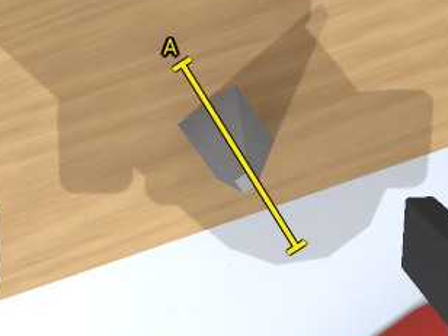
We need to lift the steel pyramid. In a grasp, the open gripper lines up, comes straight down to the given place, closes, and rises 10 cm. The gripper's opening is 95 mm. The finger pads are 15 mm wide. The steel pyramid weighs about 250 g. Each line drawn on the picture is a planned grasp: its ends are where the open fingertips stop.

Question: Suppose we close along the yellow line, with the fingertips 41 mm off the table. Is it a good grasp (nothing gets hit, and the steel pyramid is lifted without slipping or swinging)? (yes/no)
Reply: yes
